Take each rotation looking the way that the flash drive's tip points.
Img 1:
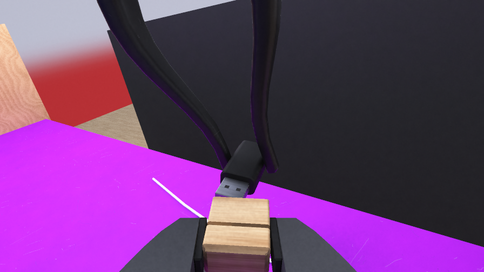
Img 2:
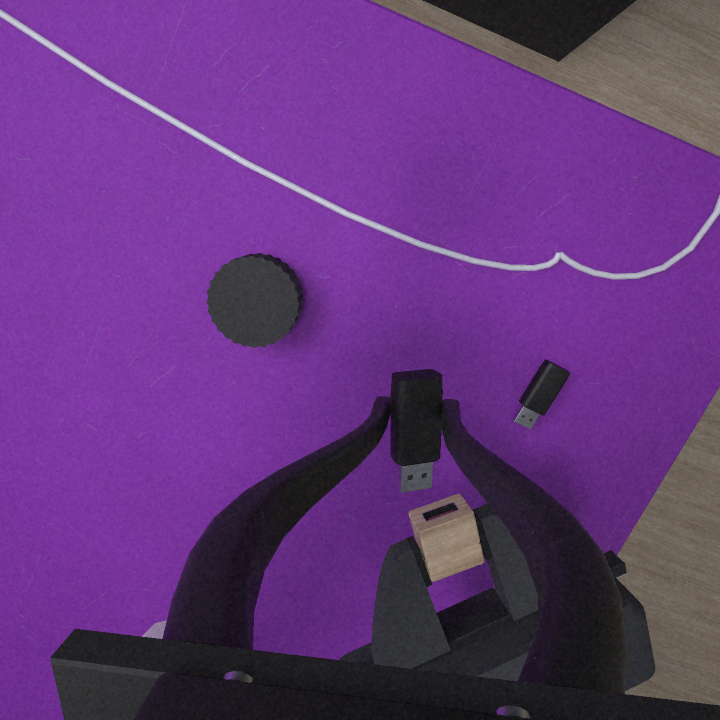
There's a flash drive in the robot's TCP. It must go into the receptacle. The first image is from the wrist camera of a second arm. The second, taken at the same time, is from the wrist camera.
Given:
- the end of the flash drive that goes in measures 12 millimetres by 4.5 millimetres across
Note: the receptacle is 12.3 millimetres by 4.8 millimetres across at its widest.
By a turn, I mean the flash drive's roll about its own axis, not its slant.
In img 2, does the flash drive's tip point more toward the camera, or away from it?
away
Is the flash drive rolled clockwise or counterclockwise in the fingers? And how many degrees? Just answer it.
counterclockwise, 24°
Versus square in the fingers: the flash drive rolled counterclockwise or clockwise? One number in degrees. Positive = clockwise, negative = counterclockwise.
-24
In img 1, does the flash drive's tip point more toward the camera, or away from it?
toward
